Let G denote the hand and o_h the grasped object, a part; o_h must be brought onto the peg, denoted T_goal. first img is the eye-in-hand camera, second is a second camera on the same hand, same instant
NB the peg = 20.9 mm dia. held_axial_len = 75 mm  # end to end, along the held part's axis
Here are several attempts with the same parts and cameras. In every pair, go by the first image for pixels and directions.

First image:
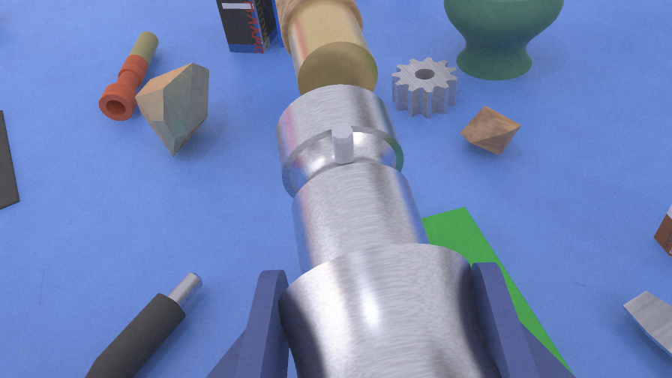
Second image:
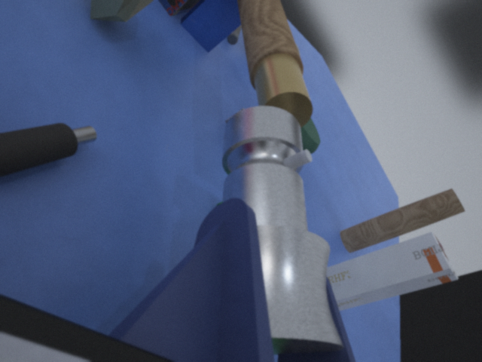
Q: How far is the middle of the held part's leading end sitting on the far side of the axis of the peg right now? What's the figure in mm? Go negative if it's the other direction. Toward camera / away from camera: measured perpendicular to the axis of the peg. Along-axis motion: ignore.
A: 9.9
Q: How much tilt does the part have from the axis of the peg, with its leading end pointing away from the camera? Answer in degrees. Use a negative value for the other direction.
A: -7
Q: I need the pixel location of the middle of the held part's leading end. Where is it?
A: (333, 129)

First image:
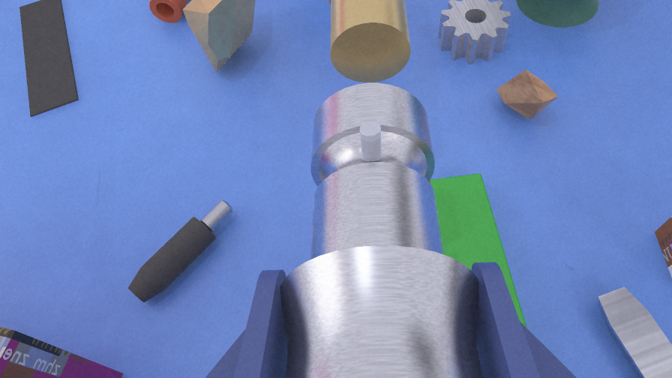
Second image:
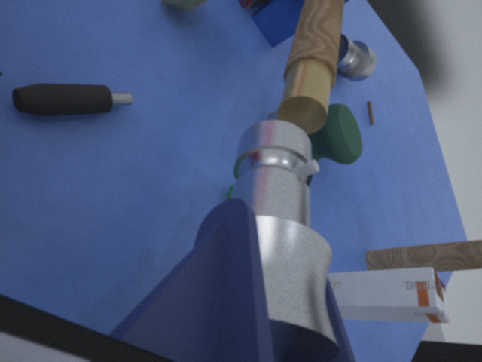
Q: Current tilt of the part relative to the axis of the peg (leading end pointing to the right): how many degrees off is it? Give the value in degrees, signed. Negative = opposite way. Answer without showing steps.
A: 0
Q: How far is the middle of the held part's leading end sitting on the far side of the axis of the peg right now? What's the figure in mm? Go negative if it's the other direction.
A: 10.0
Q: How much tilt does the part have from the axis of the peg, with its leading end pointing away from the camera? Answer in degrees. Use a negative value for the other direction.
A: 9
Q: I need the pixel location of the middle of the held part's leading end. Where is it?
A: (370, 127)

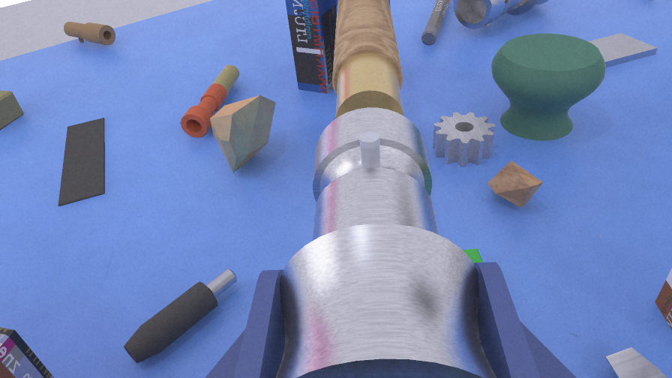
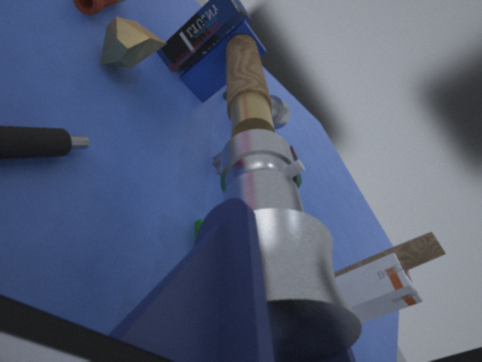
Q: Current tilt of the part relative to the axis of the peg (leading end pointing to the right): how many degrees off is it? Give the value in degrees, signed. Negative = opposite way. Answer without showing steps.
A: 0
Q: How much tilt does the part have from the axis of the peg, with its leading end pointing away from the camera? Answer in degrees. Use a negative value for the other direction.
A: 0
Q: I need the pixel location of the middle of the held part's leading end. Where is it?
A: (370, 155)

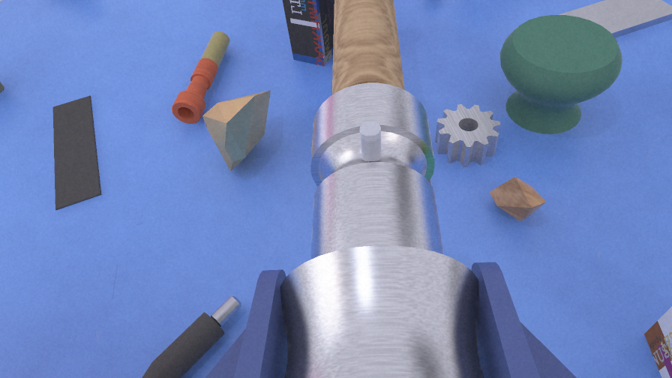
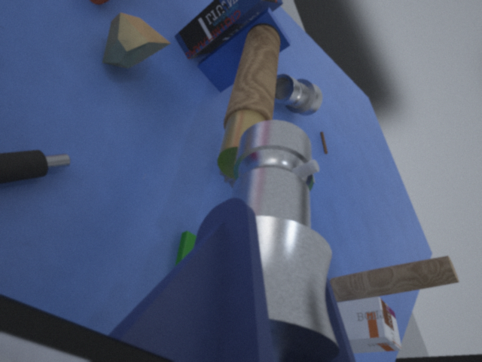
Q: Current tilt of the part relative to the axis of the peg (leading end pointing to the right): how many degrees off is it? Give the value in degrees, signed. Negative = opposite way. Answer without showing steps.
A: 0
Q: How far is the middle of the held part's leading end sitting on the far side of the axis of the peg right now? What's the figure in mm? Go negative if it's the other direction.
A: -18.3
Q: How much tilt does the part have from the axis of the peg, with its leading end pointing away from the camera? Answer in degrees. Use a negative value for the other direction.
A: 0
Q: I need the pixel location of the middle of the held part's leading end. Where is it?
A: (370, 127)
